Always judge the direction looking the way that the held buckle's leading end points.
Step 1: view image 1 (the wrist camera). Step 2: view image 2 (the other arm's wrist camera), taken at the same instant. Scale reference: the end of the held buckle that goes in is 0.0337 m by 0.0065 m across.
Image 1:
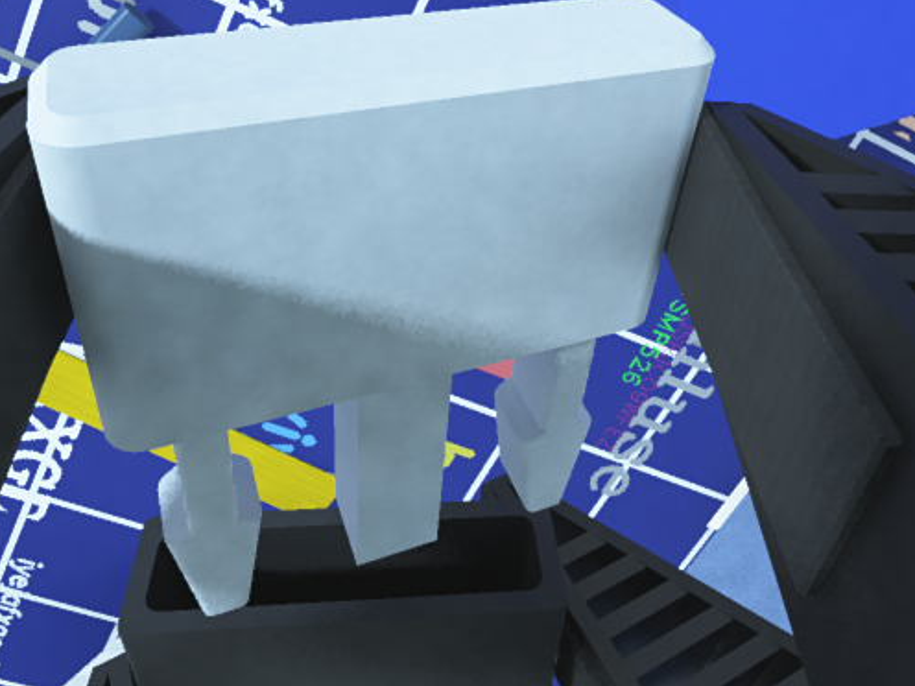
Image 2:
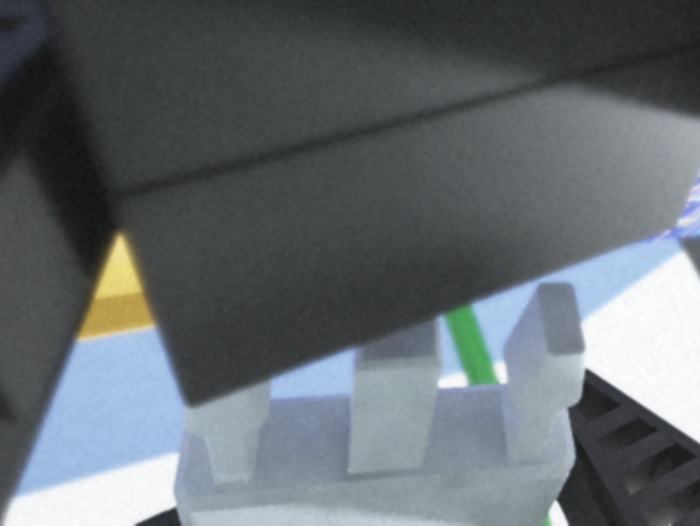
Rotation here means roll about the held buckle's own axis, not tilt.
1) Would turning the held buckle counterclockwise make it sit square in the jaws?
No
